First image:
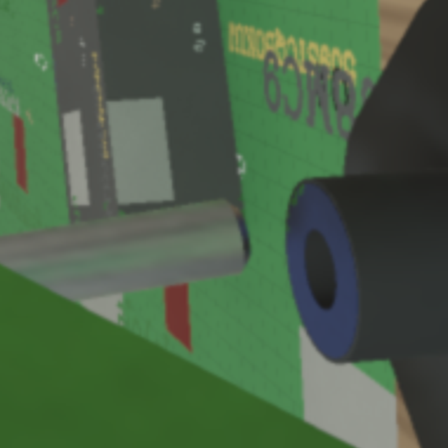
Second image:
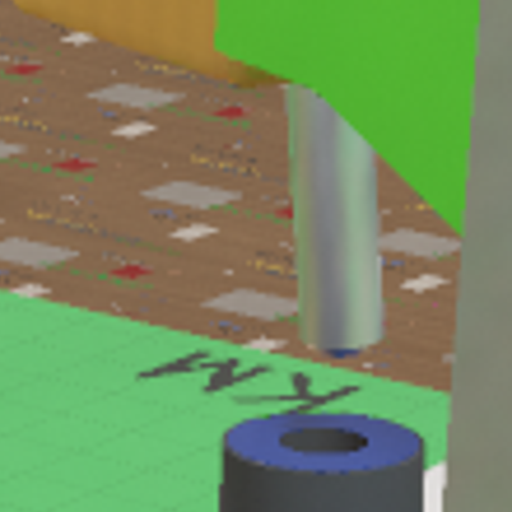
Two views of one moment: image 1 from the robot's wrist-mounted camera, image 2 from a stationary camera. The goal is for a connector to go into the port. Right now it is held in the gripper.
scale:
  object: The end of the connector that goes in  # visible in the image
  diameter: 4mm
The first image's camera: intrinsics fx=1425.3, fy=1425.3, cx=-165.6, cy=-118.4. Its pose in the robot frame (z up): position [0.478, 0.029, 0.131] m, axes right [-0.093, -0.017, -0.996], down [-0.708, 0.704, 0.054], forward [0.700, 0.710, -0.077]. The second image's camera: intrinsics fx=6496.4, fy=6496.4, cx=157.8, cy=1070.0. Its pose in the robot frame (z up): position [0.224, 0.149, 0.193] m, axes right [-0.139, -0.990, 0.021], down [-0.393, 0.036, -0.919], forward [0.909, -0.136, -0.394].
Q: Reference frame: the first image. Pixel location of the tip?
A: [241, 234]

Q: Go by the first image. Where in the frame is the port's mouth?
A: [320, 269]

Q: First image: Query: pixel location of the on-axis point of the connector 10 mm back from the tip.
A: [60, 264]

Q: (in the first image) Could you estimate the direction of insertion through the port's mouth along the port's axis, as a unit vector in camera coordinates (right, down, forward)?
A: [1.00, -0.05, 0.08]

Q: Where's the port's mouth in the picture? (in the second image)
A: [323, 441]

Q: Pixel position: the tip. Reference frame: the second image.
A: [343, 347]

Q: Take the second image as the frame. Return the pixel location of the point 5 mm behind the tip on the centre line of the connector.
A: [337, 246]

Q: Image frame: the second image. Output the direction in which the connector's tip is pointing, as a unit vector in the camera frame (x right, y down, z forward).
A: [0.06, 0.89, 0.45]

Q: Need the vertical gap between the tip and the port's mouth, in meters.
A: 0.0041 m

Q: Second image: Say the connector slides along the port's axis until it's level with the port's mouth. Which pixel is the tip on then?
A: [340, 429]

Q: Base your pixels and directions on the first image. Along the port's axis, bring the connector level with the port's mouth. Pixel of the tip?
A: [314, 229]

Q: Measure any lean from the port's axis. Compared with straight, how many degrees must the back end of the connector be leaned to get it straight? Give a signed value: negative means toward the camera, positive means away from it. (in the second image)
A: +3°

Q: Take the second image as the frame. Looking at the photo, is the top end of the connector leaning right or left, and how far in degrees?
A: Left, 5°

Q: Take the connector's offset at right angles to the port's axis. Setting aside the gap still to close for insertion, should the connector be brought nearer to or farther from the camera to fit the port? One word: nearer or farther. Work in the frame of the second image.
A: nearer

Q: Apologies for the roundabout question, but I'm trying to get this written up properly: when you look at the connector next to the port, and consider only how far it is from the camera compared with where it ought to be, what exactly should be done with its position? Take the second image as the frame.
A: Move it closer to the camera

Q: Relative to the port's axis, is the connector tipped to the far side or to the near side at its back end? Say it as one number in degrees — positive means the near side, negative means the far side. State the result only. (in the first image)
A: -3
